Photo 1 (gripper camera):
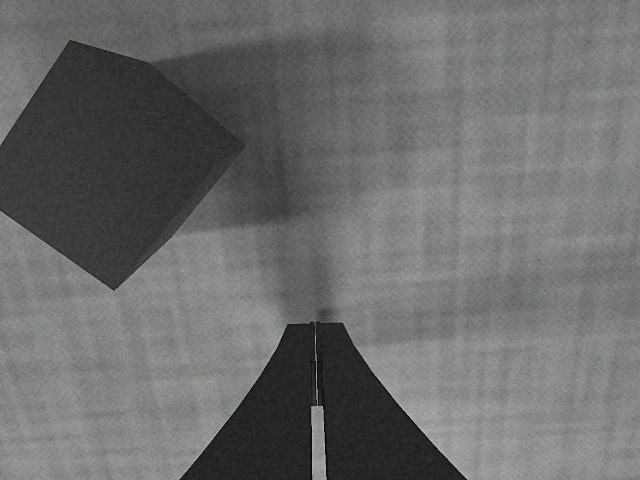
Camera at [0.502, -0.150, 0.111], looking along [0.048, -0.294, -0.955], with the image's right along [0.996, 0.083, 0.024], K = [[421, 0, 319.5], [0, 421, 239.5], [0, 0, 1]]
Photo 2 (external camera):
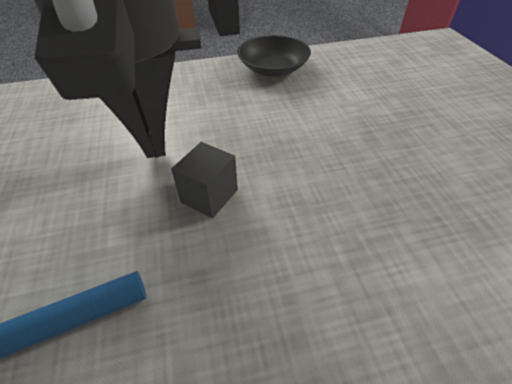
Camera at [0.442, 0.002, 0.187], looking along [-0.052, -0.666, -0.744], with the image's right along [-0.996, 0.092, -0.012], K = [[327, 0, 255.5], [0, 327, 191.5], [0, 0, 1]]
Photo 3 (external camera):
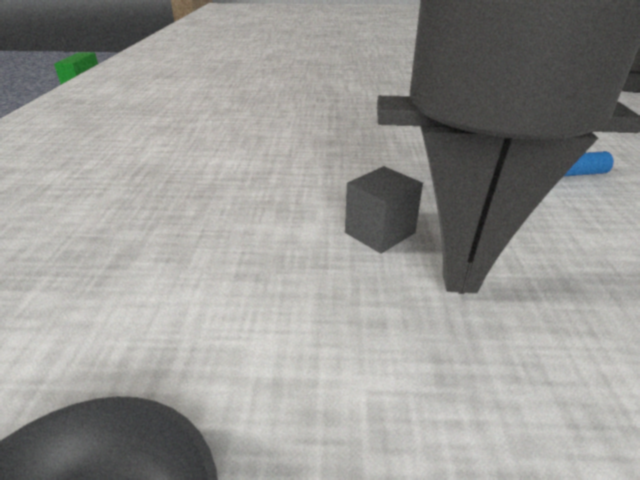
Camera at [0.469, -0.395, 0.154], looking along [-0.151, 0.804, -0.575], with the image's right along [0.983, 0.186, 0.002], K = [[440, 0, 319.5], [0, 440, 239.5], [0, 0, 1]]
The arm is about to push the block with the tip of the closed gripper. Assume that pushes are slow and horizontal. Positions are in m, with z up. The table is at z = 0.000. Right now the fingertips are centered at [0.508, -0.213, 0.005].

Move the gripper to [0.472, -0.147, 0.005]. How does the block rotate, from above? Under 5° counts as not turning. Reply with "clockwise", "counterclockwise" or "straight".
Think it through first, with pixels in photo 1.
The push goes from [315, 340] to [185, 84].
In photo 1, it goes mostly up.
The center of mass is at [133, 164]. Projected to the push's height, it's at [154, 157].
The push's line passes right of the center of mass.
Pushing up, right of the center of mass, turns it counterclockwise.
Answer: counterclockwise

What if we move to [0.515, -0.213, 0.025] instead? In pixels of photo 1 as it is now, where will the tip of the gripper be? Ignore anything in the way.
[344, 385]

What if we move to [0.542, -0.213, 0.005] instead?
[431, 348]
